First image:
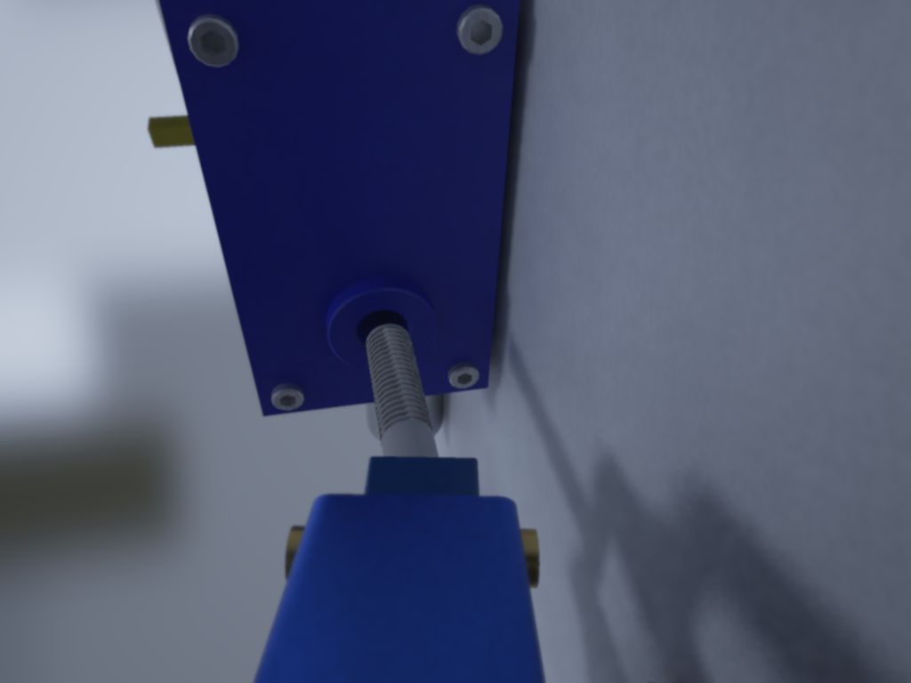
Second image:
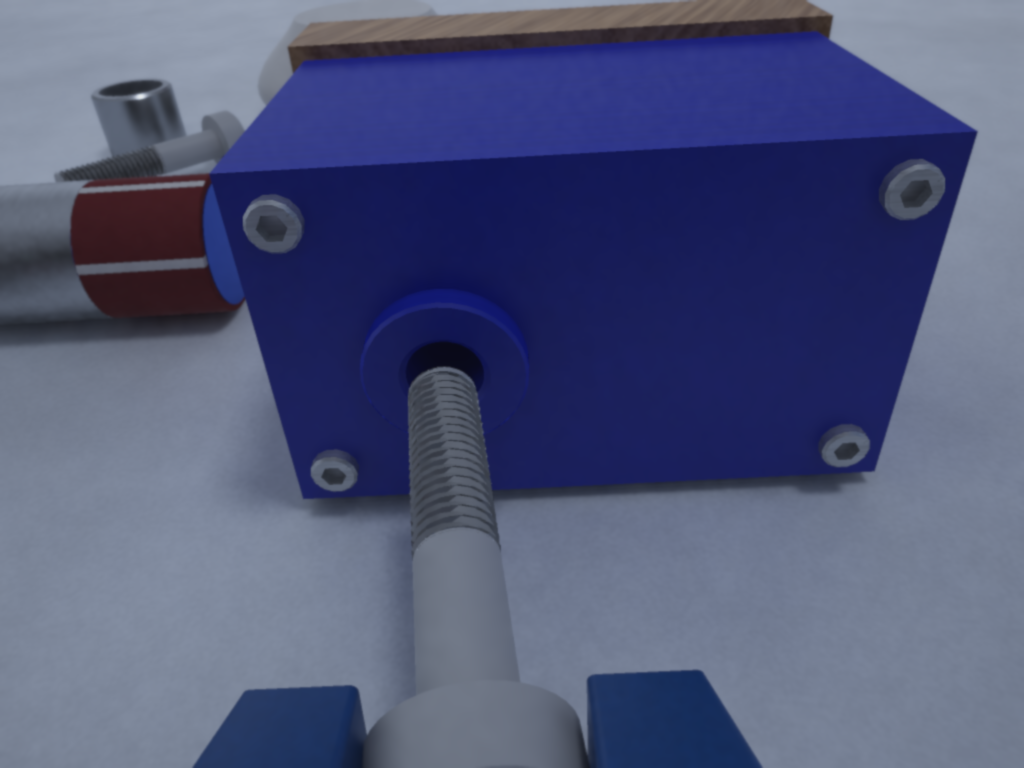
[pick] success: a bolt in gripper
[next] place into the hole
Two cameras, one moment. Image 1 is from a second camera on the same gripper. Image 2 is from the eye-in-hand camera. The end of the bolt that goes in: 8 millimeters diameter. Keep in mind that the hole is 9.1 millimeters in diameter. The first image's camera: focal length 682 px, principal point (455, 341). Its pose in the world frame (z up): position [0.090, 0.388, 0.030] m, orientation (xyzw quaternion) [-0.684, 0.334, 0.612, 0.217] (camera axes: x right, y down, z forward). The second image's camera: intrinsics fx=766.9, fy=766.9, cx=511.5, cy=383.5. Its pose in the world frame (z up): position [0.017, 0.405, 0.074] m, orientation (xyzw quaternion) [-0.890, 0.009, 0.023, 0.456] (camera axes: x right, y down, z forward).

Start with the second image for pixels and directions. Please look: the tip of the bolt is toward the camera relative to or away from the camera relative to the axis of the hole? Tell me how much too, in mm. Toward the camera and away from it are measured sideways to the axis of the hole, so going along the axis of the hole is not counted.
0.7 mm away

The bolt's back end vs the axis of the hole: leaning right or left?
right

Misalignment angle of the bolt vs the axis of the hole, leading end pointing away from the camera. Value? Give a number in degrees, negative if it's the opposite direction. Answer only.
1.2
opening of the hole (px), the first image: (382, 332)
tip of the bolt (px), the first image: (388, 341)
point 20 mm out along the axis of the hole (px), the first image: (397, 416)
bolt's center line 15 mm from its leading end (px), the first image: (399, 396)
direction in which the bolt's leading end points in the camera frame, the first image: [-0.19, -0.58, 0.79]
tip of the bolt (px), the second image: (442, 394)
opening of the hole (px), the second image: (444, 378)
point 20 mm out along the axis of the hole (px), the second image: (433, 500)
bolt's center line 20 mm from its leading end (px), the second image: (453, 520)
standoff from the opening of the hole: 2.2 mm
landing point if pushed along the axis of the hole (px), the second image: (443, 383)
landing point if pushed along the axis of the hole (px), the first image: (386, 333)
